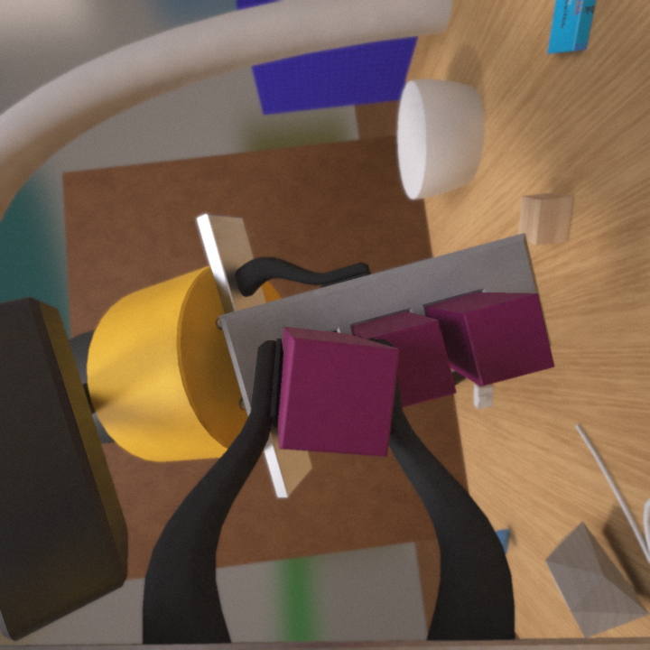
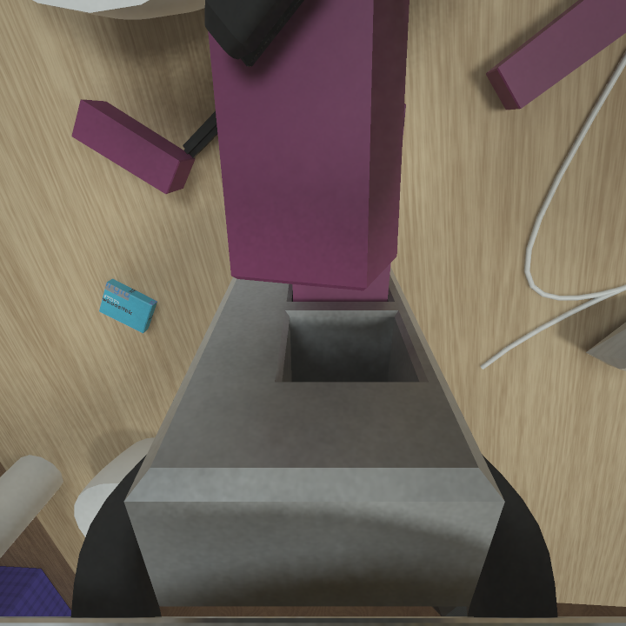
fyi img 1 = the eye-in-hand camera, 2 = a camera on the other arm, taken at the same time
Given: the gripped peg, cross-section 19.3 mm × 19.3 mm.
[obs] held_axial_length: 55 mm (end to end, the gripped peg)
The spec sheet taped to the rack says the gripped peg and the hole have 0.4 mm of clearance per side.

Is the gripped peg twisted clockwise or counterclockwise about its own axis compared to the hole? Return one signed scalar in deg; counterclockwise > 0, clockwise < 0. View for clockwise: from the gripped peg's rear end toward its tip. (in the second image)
-22.1
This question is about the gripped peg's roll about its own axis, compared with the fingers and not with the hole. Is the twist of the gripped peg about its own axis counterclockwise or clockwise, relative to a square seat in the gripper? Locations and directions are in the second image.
clockwise
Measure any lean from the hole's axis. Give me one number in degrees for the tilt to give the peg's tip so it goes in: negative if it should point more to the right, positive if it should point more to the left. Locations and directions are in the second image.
+1.7°
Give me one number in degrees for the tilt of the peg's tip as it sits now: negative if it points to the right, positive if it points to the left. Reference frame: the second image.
-1.7°
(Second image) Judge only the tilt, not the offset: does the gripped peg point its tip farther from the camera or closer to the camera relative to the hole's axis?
closer
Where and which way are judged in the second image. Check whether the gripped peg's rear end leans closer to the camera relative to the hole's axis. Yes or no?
no
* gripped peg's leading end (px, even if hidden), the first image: (311, 360)
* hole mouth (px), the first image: (316, 366)
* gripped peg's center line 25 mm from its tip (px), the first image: (321, 373)
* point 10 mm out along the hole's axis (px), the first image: (315, 372)
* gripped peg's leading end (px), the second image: (321, 268)
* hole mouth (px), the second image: (346, 340)
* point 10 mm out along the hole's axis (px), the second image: (348, 286)
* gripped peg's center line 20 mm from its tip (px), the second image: (318, 124)
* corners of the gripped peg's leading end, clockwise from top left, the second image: (237, 279), (292, 253), (392, 260), (363, 290)
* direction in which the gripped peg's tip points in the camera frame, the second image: [0.02, 0.95, 0.32]
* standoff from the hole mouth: 13 mm
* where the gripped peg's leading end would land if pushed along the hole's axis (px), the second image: (320, 340)
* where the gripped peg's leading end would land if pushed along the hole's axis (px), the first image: (313, 354)
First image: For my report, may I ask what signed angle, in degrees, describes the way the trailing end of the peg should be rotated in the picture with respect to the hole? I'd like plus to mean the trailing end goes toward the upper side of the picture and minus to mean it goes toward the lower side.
-3.2°
